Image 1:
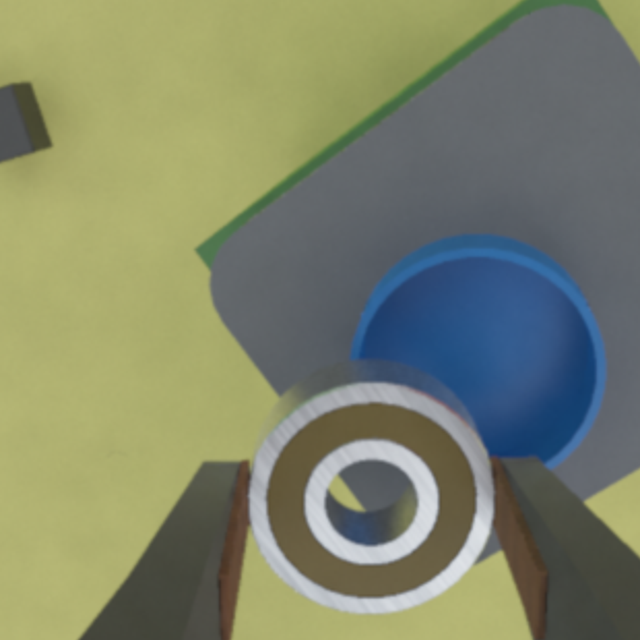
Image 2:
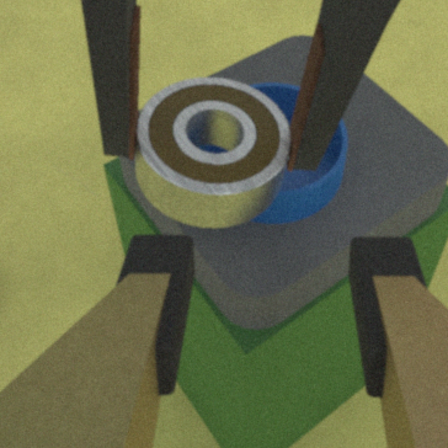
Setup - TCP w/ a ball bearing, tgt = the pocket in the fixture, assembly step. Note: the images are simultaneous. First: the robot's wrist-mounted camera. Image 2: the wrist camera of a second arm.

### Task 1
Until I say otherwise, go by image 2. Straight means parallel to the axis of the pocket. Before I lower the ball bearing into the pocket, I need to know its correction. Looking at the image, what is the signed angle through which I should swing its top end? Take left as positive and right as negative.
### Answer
7°

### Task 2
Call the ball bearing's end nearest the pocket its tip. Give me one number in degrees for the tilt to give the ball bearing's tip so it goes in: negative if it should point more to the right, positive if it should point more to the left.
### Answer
-7°

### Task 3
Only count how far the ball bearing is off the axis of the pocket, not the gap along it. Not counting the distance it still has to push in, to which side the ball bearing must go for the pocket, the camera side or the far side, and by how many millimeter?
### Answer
To the far side, 13.3 mm.

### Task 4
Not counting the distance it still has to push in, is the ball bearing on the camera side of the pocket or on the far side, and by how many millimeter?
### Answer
On the camera side, 13.3 mm.

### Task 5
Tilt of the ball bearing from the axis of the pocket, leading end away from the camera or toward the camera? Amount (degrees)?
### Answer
Toward, 1 degree
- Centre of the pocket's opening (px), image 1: (475, 374)
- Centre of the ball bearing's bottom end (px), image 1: (367, 470)
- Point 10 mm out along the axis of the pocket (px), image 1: (476, 396)
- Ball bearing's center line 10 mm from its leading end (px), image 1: (370, 497)
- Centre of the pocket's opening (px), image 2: (273, 135)
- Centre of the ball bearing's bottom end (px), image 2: (210, 165)
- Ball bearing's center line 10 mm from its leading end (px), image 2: (214, 137)
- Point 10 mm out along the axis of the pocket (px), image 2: (275, 107)
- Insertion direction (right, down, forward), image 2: [-0.03, 0.68, 0.74]
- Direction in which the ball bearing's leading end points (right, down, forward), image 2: [-0.15, 0.68, 0.72]
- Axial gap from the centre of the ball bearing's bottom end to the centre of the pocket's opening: 5.0 mm
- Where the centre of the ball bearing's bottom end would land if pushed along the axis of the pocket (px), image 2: (210, 179)
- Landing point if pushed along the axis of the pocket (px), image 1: (370, 458)

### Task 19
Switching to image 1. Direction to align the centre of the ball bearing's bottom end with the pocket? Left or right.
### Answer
Right

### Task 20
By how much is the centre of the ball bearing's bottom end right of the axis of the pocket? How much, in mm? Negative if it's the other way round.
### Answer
-13.8
